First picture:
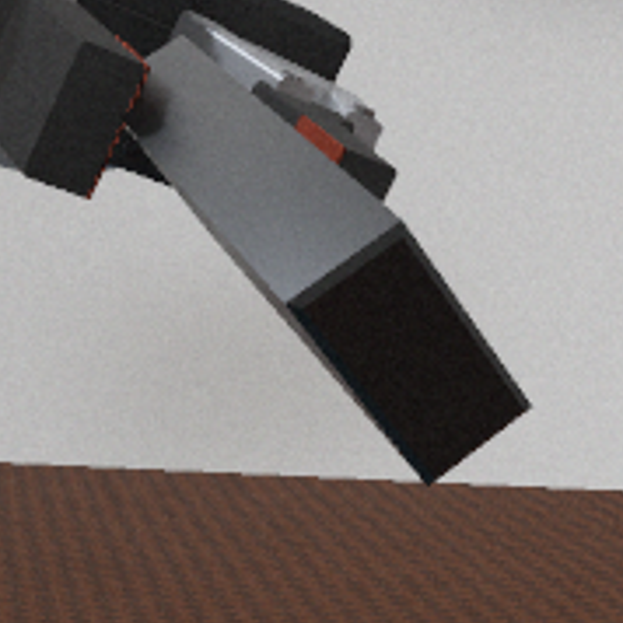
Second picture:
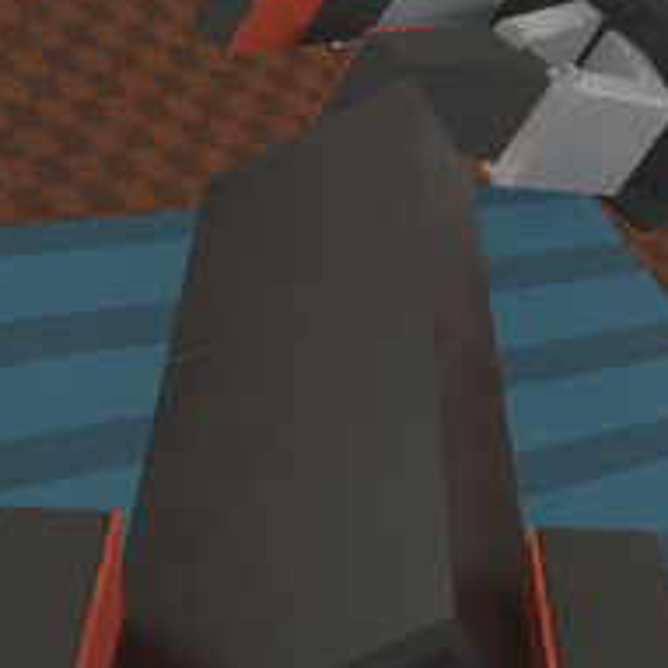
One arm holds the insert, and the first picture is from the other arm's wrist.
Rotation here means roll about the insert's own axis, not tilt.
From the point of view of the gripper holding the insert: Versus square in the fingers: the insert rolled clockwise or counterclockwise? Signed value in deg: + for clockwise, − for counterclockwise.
-31
